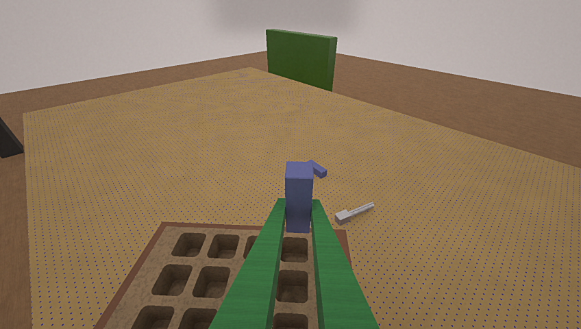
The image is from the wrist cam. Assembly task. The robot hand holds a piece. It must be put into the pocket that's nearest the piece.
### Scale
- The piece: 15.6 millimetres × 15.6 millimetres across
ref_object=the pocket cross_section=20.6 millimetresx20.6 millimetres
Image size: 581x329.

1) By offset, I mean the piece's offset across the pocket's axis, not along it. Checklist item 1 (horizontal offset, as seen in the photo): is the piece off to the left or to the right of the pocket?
Right
